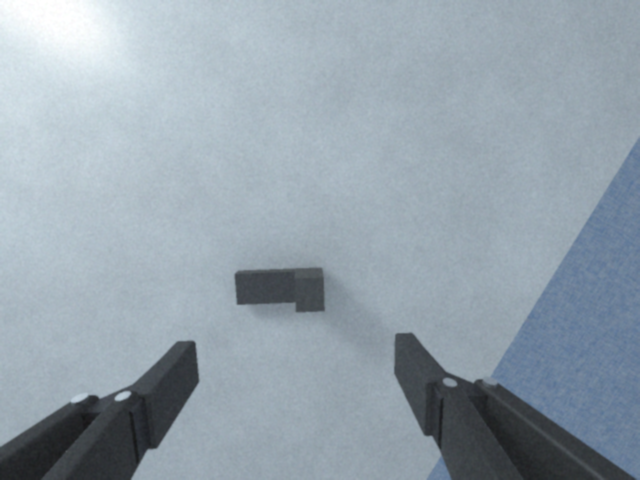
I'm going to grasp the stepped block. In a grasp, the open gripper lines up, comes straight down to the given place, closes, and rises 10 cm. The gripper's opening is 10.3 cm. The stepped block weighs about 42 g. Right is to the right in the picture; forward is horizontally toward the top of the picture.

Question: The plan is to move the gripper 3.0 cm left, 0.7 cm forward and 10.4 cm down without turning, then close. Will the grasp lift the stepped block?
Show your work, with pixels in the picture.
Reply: Open fingertips: (214, 286) and (326, 282)
Their height above the table: 1.3 cm
Way in: clear.
The fingers overlap it by 2.2 cm from their tips.
Width at the pads: 2.4 cm
Once gripped, the pads press on it head-on.
Weight: about 42 g
Center of mass: (290, 287), 1.9 cm horizontally from the middle of where it's gripped
The pads can hold that.
Answer: Yes.

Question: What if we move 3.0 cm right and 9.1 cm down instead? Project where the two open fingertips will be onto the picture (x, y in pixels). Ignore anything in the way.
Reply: (278, 297) and (395, 294)

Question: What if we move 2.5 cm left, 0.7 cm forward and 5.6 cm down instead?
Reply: (196, 306) and (337, 302)
